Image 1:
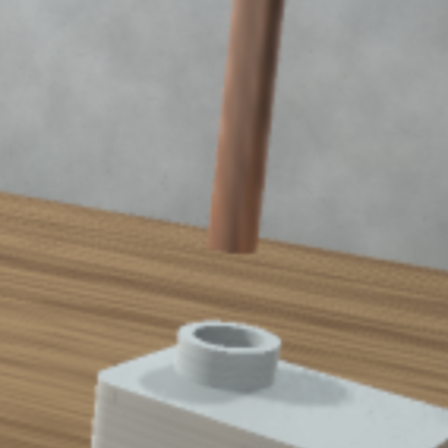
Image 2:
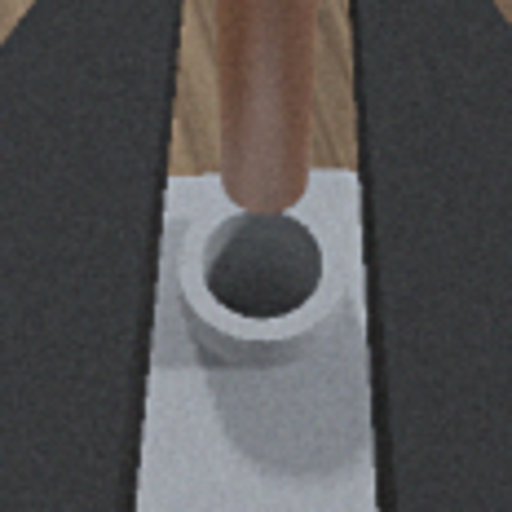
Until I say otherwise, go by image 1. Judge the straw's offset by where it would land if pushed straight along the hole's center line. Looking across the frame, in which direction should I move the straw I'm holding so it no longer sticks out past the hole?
To the right.

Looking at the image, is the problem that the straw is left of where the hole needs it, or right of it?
It's left of it.

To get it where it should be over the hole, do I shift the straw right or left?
right

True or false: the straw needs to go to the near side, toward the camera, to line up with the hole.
True

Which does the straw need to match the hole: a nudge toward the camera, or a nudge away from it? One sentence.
It needs a nudge toward the camera.
